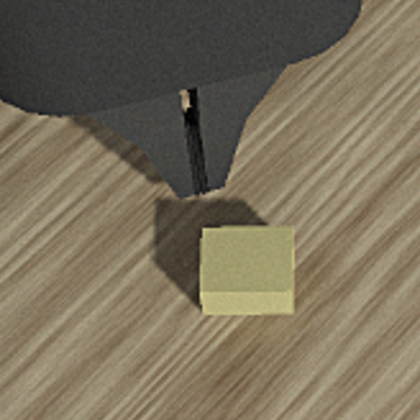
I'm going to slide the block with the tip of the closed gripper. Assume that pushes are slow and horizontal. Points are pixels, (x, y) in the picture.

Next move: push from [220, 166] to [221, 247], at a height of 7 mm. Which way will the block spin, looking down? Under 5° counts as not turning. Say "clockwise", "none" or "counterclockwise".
counterclockwise
